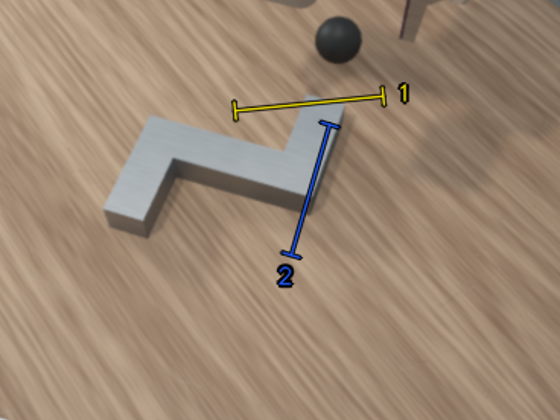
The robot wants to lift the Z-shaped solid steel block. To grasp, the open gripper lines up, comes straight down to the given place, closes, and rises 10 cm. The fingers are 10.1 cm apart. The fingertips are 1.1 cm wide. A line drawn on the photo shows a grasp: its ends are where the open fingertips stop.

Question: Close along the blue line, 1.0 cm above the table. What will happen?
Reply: A finger hits the Z-shaped solid steel block on the way in.
